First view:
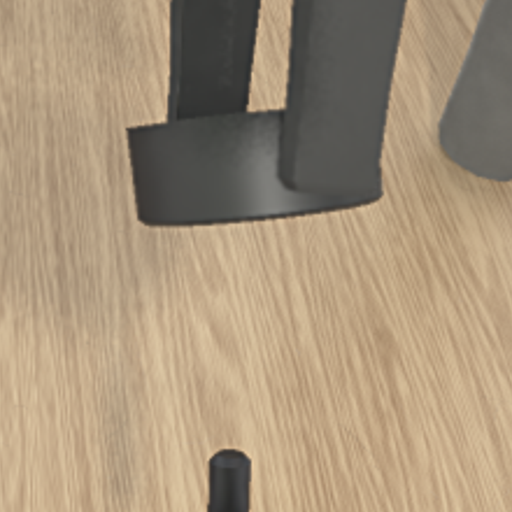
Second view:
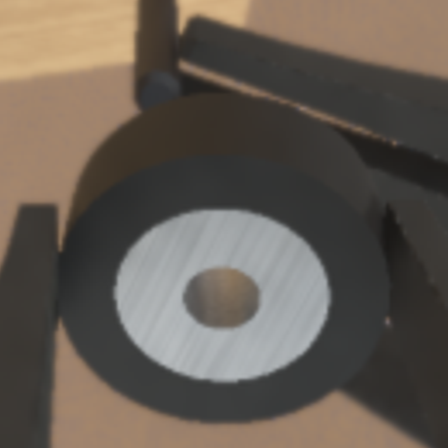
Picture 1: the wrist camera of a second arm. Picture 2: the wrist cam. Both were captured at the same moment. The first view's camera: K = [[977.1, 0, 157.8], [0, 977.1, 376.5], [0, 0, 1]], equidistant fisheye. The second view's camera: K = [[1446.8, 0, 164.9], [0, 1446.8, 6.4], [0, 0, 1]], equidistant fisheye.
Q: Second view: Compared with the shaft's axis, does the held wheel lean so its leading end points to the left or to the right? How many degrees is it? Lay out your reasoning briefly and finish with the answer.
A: Leading end at [225, 226]
10 mm back along its center line: [223, 274]
If it were straight, that would be at [229, 266]
The difference has a component of 6.3 px to the left
At about 8.77 px/mm, that's 6.3 / 8.77 = 0.7 mm
Its rear end leans asin(0.7 / 10) = 4° that way, so its leading end points to the right
So: 4° right

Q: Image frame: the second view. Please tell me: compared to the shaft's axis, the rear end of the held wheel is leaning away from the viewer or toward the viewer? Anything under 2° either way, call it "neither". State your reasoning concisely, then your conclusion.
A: Leading end at [225, 226]
10 mm back along its center line: [223, 274]
If it were straight, that would be at [229, 266]
The difference has a component of 8.5 px away from the viewer
At about 7.66 px/mm, that's 8.5 / 7.66 = 1.1 mm
Its rear end leans asin(1.1 / 10) = 6° that way, so its leading end points toward the viewer
So: away

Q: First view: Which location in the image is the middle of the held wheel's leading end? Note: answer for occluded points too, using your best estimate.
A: [260, 209]

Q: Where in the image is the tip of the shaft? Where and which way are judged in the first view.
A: [230, 453]

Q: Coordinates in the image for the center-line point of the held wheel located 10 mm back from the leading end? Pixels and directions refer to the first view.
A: [253, 144]

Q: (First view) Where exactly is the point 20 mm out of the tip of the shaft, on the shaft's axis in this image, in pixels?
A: [233, 338]

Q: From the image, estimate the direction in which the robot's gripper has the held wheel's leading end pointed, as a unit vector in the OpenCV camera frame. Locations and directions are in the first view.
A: [0.12, 0.96, 0.24]

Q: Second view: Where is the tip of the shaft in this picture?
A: [156, 97]

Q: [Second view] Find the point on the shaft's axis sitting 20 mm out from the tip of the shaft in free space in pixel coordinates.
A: [155, 152]

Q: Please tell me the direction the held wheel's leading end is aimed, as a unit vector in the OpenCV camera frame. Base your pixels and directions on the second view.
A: [0.06, -0.42, 0.91]

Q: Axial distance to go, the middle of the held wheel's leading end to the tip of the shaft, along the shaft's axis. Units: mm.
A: 41.9 mm

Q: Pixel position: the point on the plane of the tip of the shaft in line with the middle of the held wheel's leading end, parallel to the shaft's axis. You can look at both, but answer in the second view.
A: [214, 97]

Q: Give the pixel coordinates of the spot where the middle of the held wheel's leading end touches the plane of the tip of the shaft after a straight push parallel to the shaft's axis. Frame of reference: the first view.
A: [252, 470]

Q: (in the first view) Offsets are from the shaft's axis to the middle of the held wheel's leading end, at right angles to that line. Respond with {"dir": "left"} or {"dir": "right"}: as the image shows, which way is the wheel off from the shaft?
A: {"dir": "right"}
